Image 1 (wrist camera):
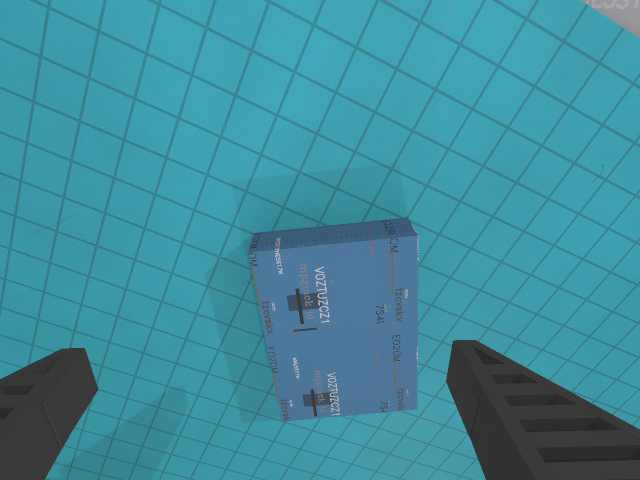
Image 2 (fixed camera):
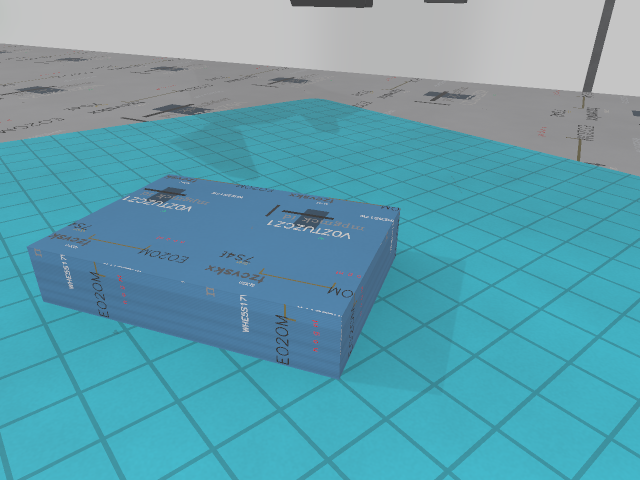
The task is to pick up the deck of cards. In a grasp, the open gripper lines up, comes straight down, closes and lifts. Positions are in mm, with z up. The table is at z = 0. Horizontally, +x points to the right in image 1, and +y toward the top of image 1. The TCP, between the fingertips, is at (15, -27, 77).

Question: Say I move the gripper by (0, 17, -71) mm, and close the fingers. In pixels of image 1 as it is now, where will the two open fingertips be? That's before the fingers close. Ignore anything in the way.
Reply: (175, 199) and (397, 196)

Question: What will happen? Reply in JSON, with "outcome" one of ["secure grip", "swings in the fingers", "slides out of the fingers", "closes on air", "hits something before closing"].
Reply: {"outcome": "closes on air"}
